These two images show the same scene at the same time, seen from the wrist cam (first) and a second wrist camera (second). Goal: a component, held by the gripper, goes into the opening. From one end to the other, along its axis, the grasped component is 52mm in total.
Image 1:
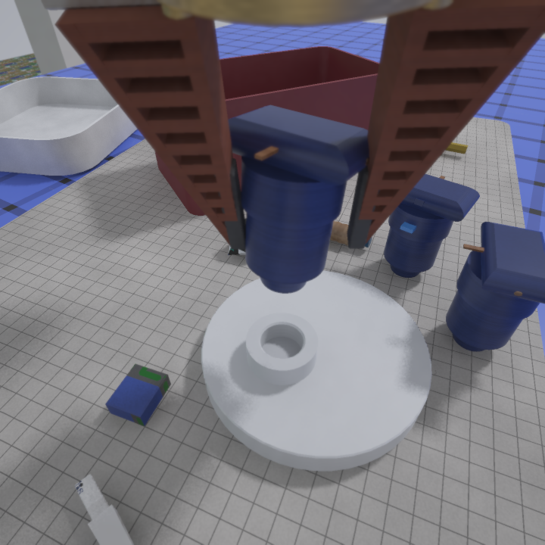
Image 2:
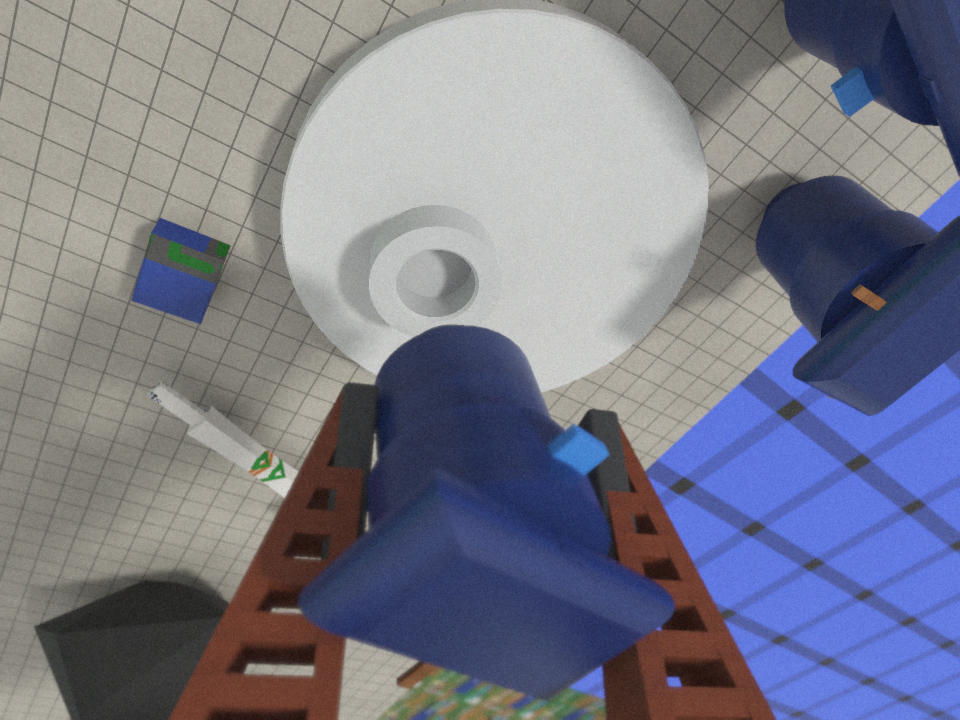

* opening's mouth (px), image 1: (281, 339)
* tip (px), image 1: (283, 278)
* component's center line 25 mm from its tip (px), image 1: (289, 215)
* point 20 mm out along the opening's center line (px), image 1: (282, 304)
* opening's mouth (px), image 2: (436, 286)
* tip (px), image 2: (447, 361)
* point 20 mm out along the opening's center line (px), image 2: (441, 343)
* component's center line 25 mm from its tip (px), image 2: (470, 463)
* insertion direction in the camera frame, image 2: [-0.10, -0.63, 0.77]
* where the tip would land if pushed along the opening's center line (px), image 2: (438, 273)
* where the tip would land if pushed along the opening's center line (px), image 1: (281, 333)
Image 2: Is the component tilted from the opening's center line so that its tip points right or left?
left
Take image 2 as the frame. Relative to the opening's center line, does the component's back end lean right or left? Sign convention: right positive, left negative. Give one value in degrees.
4
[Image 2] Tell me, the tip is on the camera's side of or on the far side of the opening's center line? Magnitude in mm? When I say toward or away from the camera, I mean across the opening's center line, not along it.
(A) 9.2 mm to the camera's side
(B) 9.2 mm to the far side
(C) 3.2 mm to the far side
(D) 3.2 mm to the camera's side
D
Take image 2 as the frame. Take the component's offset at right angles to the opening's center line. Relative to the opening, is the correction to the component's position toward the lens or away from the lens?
Away from the lens
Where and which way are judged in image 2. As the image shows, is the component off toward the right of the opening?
Yes
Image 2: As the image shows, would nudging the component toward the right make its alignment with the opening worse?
Yes
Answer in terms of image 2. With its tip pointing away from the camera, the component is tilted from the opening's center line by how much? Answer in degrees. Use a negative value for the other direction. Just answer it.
2
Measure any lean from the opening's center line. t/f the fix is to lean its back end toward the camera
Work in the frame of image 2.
false
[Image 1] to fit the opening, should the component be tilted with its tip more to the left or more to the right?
right
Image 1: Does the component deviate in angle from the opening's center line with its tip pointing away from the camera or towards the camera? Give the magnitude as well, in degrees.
3 degrees towards
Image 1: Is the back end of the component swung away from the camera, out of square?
Yes
